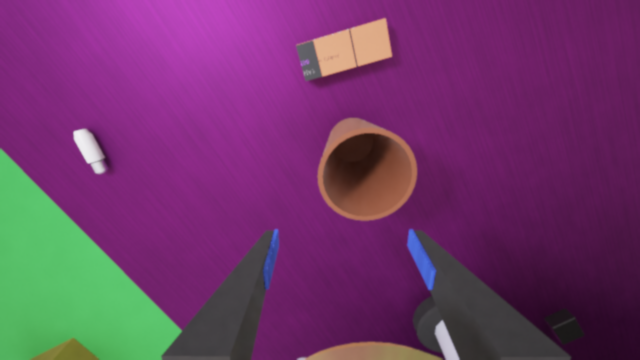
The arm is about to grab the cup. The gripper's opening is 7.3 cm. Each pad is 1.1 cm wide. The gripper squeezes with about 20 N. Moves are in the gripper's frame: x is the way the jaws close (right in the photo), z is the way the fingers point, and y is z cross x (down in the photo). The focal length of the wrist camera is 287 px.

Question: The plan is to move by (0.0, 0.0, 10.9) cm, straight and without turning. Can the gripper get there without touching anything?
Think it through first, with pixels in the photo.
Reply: Path of the gripper's tip: (343, 237) to (334, 172)
Height above the table: 15.8 cm to 4.9 cm
After 5.4 cm, a finger hits the cup at (396, 204).
Answer: No.

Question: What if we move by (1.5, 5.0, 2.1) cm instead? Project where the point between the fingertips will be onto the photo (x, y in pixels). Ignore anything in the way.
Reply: (360, 283)

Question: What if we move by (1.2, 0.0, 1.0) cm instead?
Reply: (362, 228)
